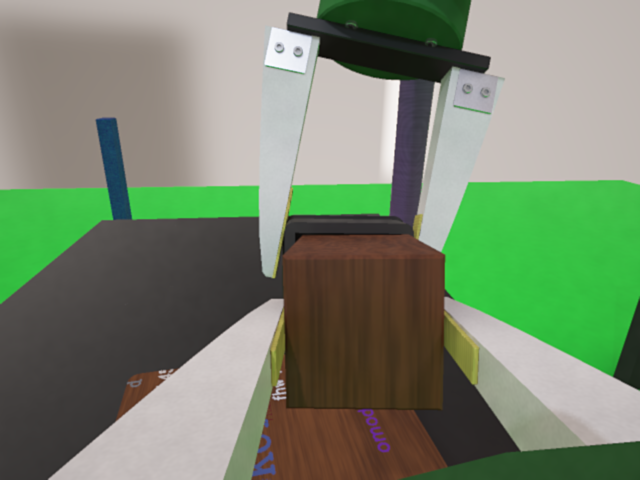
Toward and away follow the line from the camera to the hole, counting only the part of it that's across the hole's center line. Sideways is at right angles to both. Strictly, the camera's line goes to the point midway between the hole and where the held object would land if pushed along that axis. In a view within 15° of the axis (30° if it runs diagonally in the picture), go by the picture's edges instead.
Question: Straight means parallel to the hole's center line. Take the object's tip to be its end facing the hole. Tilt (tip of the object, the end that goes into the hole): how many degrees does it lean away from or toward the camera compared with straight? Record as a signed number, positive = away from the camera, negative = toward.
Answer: 4°

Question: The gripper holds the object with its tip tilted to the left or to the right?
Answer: The tip is tilted to the right.

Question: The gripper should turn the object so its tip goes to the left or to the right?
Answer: So the tip goes to the left.

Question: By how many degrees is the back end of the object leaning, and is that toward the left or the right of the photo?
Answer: 4°, toward the left.

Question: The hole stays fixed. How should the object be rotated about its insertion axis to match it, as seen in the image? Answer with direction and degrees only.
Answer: clockwise 2 degrees

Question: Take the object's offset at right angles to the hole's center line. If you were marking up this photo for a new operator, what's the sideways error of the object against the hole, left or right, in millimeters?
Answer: Right, 2.4 mm

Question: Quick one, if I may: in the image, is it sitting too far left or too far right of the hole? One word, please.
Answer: right
